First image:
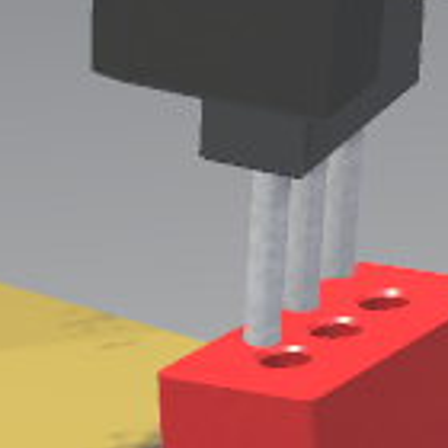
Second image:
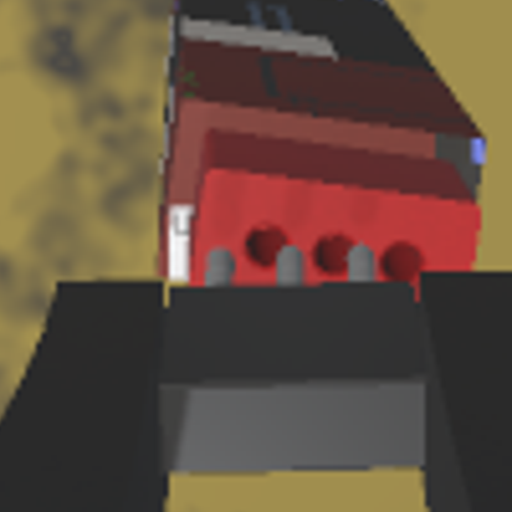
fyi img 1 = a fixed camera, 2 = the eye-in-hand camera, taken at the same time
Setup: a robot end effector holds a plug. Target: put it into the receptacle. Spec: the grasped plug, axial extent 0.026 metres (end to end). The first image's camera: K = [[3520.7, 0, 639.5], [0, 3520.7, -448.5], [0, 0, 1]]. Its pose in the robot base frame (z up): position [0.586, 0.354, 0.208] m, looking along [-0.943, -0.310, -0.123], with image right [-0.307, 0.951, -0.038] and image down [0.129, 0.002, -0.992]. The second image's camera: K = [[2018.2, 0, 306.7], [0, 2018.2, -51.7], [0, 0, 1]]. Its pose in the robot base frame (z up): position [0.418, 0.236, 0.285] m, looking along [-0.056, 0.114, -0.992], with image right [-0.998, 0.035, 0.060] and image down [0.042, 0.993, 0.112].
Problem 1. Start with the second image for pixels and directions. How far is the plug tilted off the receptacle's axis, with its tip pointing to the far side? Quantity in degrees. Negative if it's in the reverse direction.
-7
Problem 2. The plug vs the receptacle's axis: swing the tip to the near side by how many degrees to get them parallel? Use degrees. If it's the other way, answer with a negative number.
-7
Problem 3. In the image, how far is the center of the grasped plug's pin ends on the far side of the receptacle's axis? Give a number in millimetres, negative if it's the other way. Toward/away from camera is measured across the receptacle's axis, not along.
-1.3
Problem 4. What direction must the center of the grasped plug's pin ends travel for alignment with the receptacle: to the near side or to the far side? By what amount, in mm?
1.3 mm to the far side
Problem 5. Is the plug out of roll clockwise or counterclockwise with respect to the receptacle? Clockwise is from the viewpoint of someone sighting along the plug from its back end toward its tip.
Counterclockwise
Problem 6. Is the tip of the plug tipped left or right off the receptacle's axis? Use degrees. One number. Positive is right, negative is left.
+4
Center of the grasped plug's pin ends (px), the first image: (300, 304)
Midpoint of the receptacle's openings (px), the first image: (336, 327)
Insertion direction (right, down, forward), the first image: [0.04, 0.99, 0.12]
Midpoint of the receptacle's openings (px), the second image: (335, 255)
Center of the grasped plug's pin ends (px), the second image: (290, 258)
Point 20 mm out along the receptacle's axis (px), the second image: (358, 337)
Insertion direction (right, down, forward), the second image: [-0.06, -0.11, 0.99]
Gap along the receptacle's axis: 2.5 mm
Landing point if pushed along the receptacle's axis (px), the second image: (289, 249)
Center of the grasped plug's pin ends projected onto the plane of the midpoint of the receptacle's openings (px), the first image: (302, 346)
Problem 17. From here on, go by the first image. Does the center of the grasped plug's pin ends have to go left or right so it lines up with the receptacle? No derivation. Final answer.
Right
